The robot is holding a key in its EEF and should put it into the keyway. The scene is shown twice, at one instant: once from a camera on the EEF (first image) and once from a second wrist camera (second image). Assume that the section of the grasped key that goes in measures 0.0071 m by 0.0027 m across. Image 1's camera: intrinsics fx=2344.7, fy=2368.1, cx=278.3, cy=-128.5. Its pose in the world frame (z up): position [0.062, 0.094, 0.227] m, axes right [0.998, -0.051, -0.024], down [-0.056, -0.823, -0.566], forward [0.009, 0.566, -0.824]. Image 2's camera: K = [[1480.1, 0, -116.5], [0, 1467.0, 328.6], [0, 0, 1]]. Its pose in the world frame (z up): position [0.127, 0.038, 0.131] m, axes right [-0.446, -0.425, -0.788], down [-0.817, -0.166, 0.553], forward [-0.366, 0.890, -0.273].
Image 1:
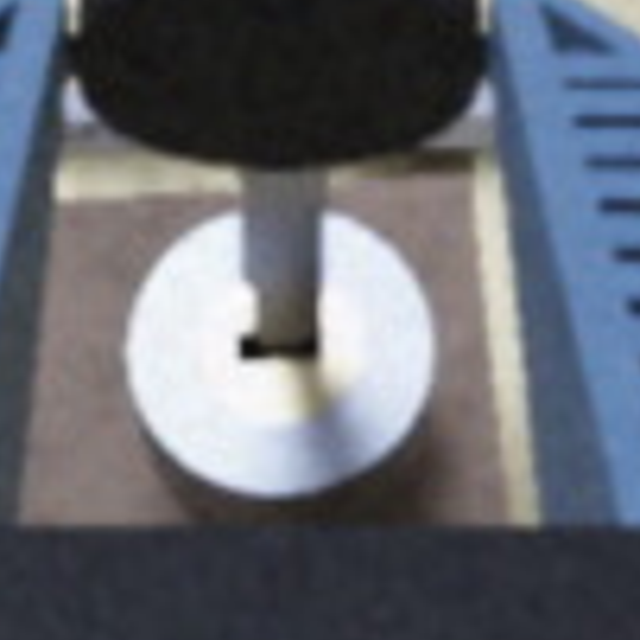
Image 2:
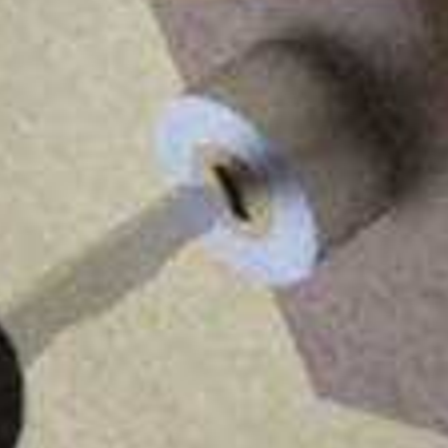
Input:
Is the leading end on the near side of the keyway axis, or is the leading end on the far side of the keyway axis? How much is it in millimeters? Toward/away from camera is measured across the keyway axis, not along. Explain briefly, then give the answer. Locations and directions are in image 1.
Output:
Image 1: leading end at [278, 330], keyway at [280, 345]
Image 2: leading end at [219, 197], keyway at [231, 192]
Let g be the gap along the axis, d the offset away from image 1's camera, and s the offset to the right in image 1
s ≈ -0.1 mm
In image 1 it looks 1.2 mm out along the axis: 0.39 g + 0.92 d = 1.2
In image 2 it looks 1.3 mm out along the axis: 0.87 g + 0.44 d - 0.22 s = 1.3
Solving: g = 1.0 mm, d = 0.9 mm
=> far side, 0.9 mm
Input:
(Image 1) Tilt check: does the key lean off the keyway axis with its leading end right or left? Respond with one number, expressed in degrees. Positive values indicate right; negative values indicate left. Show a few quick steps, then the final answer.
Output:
Leading end at [278, 330]
30 mm back along its center line: [278, 153]
If it were straight, that would be at [268, 156]
The difference has a component of 10.2 px right
At about 14.12 px/mm, that's 10.2 / 14.12 = 0.7 mm
Its tail end leans asin(0.7 / 30) = 1° that way, so its leading end points left
=> -1
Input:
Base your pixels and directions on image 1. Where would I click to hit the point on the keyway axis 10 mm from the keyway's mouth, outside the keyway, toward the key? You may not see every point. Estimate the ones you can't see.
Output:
[277, 293]
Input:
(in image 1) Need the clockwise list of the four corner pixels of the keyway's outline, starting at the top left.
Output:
[233, 330], [325, 324], [327, 359], [235, 365]
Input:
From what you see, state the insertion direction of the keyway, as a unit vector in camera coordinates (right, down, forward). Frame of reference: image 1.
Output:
[0.02, 0.57, 0.82]
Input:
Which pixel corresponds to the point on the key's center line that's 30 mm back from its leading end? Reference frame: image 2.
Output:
[11, 339]
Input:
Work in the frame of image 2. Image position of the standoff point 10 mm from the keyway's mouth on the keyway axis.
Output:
[165, 240]
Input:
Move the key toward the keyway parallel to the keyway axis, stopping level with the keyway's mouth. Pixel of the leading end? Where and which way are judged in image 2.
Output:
[226, 192]
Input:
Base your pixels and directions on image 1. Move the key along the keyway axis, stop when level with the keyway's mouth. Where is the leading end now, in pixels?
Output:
[279, 335]
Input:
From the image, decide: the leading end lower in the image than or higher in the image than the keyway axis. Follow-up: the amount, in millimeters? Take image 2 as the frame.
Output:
higher, 0.3 mm
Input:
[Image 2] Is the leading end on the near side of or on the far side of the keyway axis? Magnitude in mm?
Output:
far side, 0.8 mm
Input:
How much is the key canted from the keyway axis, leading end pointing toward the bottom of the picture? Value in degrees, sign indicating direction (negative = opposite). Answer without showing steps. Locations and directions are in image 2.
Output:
1
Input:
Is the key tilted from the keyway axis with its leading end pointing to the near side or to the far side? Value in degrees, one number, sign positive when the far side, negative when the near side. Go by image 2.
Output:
0
